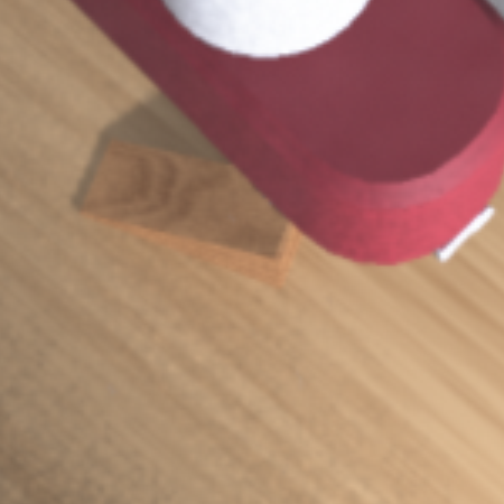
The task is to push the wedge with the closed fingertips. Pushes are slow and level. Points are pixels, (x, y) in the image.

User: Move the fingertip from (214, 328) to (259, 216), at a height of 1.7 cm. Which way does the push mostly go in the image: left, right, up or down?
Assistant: up

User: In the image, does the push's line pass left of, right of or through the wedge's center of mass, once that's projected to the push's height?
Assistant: Right of it

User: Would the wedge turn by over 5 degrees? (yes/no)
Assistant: yes
